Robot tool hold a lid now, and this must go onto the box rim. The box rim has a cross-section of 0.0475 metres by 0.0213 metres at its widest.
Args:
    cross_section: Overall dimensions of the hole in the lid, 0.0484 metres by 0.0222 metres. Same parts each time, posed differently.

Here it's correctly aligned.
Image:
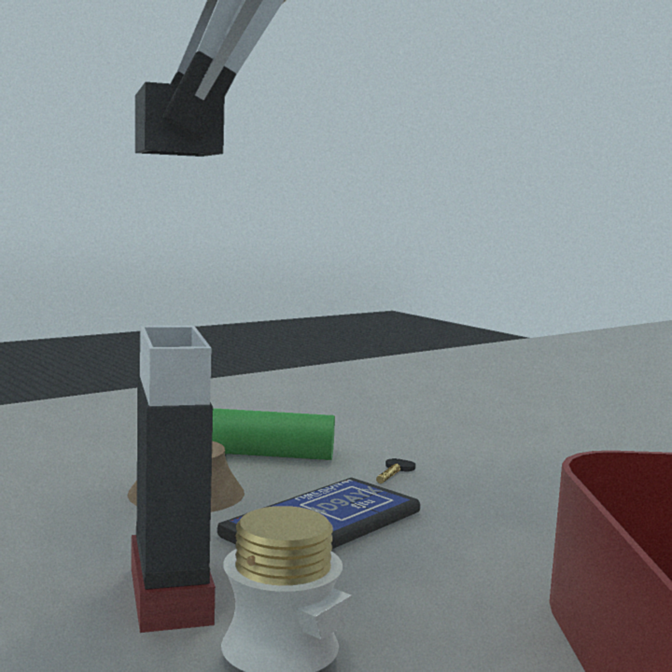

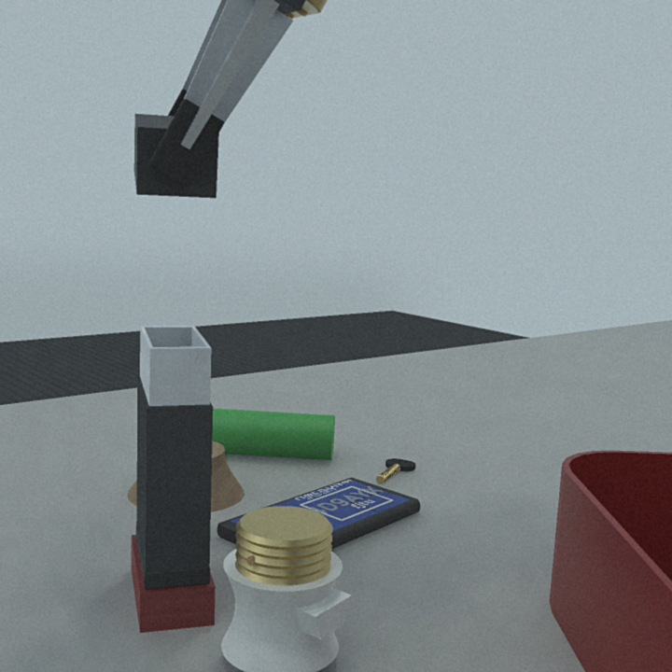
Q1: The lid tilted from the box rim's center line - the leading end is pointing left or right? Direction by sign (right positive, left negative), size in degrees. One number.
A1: -0.8

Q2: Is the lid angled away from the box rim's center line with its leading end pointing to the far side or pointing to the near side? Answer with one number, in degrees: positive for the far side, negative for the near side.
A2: 8.2
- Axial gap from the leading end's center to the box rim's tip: 56.3 mm

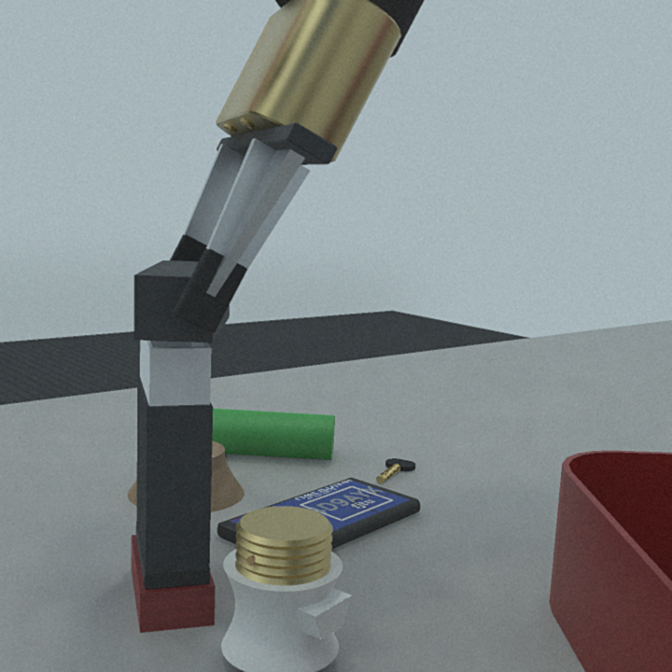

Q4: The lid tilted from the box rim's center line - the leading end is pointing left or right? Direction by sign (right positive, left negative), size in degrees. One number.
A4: 0.3

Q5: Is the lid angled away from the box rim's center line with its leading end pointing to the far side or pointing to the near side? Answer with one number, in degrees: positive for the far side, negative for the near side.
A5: 0.2
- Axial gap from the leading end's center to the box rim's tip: 4.9 mm

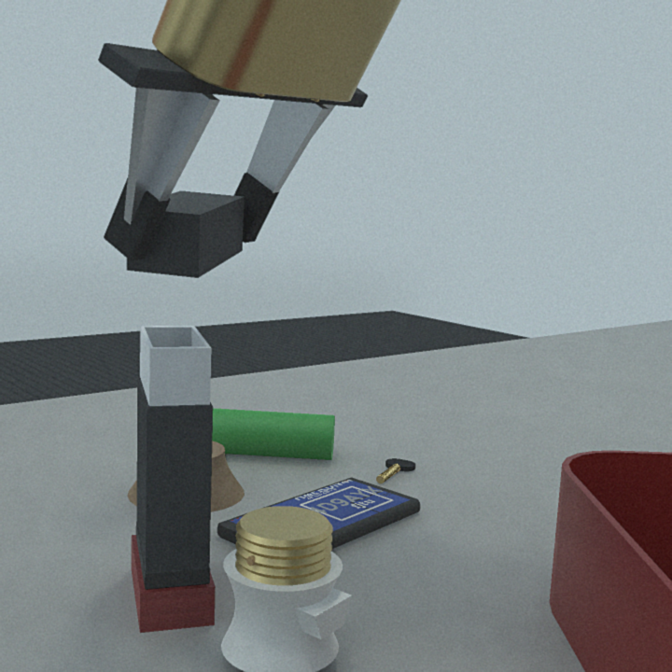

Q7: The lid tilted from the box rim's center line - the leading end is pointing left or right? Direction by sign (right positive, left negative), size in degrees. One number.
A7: -0.1

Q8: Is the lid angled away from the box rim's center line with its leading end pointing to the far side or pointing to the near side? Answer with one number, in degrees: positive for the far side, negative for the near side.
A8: 6.7
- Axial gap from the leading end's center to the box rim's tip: 28.6 mm

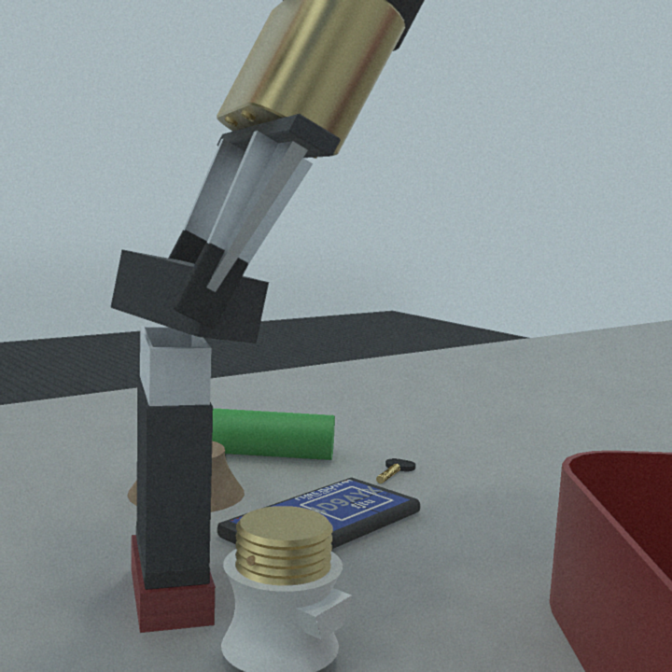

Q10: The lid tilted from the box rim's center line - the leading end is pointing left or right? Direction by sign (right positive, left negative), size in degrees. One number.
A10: -10.4

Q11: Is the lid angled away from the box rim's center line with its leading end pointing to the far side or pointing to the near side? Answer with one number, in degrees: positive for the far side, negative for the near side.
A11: -3.9
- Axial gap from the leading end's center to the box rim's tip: 6.9 mm

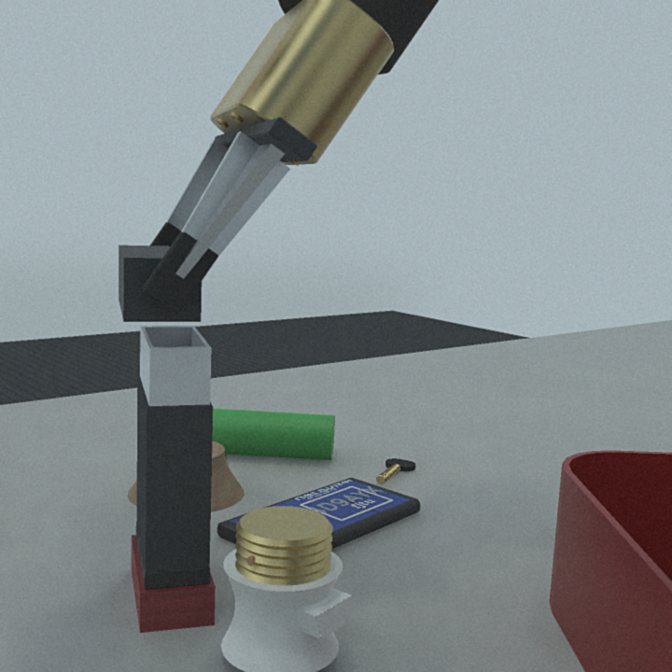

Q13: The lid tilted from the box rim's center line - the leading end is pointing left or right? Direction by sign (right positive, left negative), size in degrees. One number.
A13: 0.0

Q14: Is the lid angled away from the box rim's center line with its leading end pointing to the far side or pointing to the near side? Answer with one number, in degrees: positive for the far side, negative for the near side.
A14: 0.1
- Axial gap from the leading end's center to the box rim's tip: 9.9 mm
